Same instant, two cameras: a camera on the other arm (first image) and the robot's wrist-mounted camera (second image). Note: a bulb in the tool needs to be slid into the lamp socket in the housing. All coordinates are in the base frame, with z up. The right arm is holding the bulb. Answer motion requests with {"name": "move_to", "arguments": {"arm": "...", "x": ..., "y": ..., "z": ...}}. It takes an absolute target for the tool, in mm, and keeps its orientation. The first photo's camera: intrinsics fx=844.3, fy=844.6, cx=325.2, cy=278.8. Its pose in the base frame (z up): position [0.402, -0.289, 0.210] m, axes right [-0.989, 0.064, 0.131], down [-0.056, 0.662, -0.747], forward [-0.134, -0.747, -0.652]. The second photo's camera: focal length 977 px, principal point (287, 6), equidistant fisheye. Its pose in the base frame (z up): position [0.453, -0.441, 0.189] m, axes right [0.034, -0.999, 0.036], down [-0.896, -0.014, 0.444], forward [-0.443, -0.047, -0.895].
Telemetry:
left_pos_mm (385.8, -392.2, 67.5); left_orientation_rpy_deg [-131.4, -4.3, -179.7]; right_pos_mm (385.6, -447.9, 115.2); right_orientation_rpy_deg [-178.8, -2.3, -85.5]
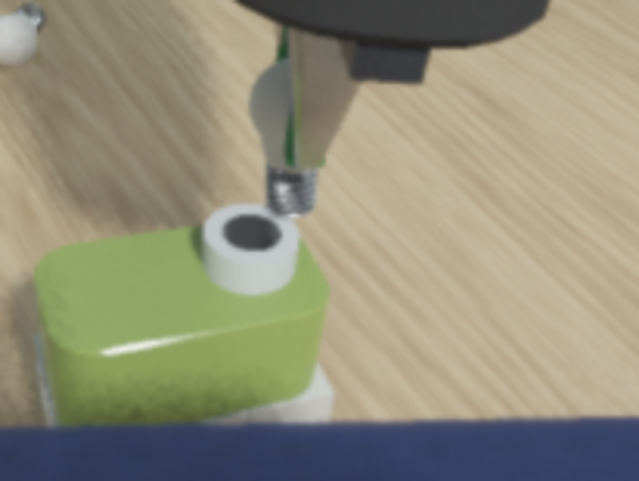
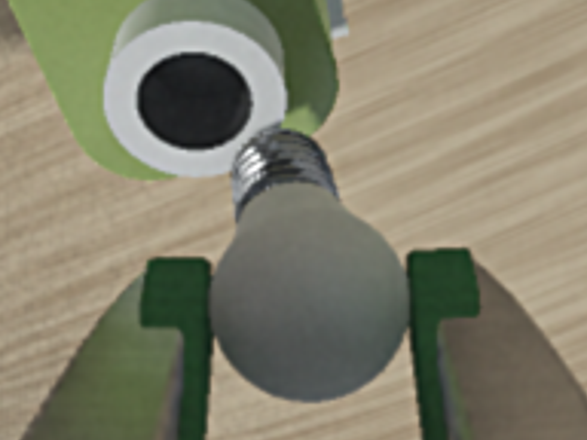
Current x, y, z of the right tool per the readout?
(385.6, -447.9, 115.2)
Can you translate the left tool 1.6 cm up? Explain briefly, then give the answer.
Now at (385.8, -392.2, 67.5)
Move by (0.0, 0.0, 16.0)
x: 385.8 + 0.0 = 385.8
y: -392.2 + 0.0 = -392.2
z: 67.5 + 16.0 = 83.5
So: {"name": "move_to", "arguments": {"arm": "left", "x": 385.8, "y": -392.2, "z": 83.5}}
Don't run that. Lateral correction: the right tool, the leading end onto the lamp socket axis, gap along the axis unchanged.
{"name": "move_to", "arguments": {"arm": "right", "x": 394.3, "y": -438.1, "z": 115.2}}
